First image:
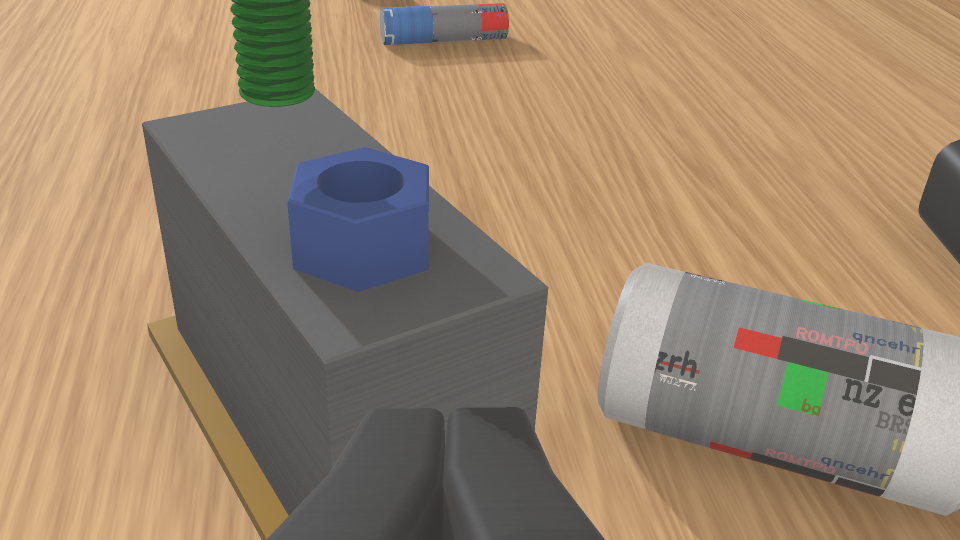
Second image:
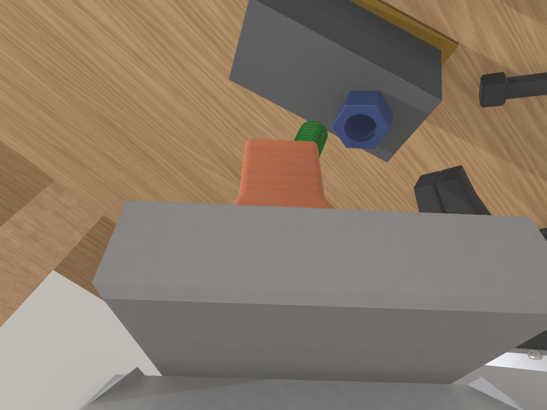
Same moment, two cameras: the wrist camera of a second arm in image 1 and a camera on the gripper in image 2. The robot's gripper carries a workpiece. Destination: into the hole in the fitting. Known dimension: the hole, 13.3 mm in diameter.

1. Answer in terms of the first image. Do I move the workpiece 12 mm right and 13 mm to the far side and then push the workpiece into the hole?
Not yet. That move goes the wrong way. Shift the workpiece 12 mm right and 13 mm to the near side. Then push it straight in.
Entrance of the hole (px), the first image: [360, 181]
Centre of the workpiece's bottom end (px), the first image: [277, 92]
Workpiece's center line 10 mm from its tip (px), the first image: [272, 30]
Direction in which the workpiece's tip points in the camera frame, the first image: [-0.05, 0.84, 0.55]
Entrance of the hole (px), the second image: [360, 128]
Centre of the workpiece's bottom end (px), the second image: [313, 132]
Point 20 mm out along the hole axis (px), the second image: [352, 157]
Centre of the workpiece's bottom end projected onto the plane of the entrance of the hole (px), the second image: [319, 120]
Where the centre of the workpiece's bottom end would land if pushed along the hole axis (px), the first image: [281, 146]
